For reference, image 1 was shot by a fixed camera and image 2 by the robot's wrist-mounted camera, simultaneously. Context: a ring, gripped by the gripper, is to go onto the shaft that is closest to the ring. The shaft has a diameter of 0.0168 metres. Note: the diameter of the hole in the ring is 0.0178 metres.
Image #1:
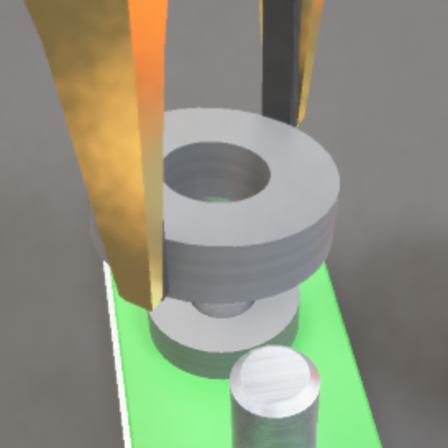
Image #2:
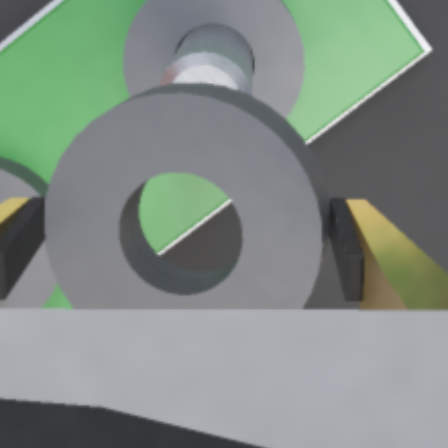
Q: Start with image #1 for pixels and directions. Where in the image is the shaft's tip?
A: (275, 373)

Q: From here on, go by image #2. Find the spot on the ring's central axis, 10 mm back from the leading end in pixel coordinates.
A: (182, 232)

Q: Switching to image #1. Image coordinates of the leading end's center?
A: (211, 227)

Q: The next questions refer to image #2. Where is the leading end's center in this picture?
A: (197, 214)

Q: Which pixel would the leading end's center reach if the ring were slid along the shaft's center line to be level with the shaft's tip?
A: (205, 168)

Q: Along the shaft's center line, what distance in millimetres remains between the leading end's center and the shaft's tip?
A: 32 mm

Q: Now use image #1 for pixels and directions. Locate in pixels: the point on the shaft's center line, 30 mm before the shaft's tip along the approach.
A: (276, 259)

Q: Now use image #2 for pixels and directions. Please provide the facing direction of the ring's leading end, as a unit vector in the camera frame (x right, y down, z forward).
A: [0.16, -0.24, 0.96]

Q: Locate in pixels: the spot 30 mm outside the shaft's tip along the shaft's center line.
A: (195, 133)

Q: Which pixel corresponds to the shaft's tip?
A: (203, 101)

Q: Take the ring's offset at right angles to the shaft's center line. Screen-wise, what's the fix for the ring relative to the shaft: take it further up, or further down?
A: Take it further up on the screen.

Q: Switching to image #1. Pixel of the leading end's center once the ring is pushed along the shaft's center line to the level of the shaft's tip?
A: (217, 351)

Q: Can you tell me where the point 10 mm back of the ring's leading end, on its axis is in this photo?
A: (214, 177)

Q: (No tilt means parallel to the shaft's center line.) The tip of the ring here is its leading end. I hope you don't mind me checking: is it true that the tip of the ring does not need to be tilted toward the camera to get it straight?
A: Yes

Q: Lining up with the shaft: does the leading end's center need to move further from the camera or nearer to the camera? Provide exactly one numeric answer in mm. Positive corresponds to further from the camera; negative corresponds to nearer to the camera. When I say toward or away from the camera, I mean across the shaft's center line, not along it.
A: -6

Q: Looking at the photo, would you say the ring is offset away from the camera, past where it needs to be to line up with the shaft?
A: Yes
